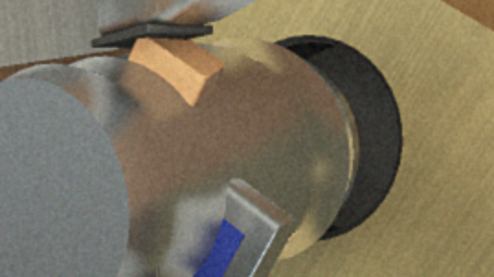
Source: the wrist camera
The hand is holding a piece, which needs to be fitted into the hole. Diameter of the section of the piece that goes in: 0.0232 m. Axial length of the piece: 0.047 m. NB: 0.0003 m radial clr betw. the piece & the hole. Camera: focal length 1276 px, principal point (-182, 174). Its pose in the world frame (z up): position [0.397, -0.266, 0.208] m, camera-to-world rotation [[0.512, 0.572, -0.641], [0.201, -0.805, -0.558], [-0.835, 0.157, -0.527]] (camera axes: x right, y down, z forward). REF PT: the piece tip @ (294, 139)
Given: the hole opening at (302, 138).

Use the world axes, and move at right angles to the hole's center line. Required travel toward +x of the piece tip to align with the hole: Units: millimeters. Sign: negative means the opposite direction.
0
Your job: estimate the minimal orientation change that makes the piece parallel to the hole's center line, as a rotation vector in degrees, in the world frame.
[-5, -3, 1]
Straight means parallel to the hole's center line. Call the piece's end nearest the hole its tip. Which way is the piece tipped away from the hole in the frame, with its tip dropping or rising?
rising
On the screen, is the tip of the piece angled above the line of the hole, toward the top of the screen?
Yes
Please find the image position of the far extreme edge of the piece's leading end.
(233, 141)
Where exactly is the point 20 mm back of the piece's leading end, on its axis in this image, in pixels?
(194, 162)
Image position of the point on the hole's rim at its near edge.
(395, 134)
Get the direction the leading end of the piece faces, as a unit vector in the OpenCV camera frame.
[0.79, -0.15, 0.60]
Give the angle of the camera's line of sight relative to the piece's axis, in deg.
33
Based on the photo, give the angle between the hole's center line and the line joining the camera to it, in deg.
32
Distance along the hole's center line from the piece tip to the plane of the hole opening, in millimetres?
2 mm
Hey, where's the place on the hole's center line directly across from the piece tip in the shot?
(294, 138)
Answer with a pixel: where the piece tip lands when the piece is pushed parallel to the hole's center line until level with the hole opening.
(302, 139)
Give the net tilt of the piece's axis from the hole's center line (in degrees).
6
